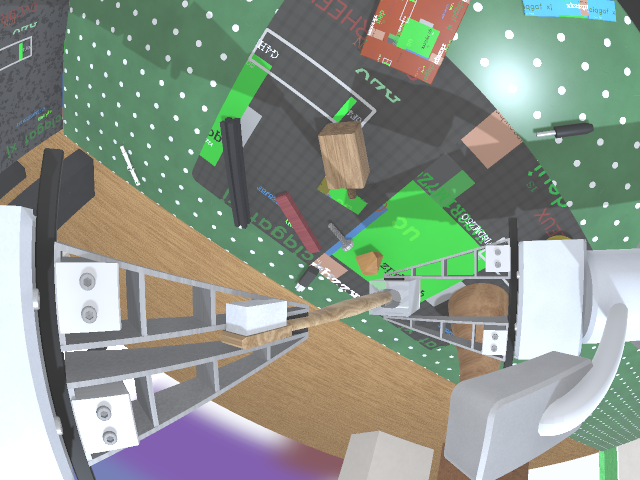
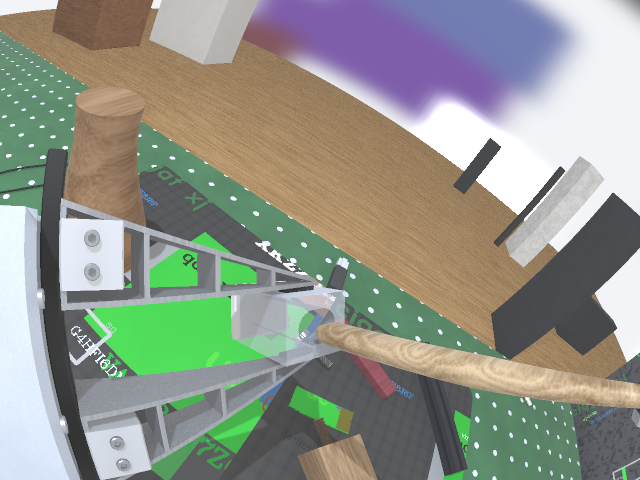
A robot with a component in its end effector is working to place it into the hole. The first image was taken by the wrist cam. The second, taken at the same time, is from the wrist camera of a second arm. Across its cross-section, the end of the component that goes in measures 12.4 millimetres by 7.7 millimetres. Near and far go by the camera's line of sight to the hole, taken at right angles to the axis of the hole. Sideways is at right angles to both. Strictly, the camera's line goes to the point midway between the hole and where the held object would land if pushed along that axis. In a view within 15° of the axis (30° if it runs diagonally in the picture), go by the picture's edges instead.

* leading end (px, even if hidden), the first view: (385, 296)
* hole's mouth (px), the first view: (388, 298)
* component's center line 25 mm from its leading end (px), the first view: (373, 300)
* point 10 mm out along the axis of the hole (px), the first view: (384, 300)
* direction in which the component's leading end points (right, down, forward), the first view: [0.49, 0.06, 0.87]
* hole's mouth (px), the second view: (317, 326)
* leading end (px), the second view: (322, 330)
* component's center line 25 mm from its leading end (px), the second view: (375, 346)
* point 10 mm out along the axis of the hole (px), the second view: (336, 332)
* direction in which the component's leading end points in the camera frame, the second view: [-0.68, -0.02, 0.73]
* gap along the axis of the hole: 0.9 mm
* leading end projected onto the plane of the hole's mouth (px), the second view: (321, 330)
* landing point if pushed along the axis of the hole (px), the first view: (385, 296)

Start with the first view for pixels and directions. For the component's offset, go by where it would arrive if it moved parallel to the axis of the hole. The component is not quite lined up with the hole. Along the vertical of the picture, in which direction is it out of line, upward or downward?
Upward

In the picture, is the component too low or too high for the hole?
It's too high in the picture.

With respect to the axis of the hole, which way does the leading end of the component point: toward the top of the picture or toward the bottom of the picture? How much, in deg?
1° down

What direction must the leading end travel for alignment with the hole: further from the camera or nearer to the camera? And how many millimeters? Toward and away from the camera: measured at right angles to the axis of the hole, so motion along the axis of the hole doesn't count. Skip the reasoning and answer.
1.2 mm nearer

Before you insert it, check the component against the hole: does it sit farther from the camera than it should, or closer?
Farther

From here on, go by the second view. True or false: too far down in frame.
True

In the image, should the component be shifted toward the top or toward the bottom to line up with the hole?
Toward the top
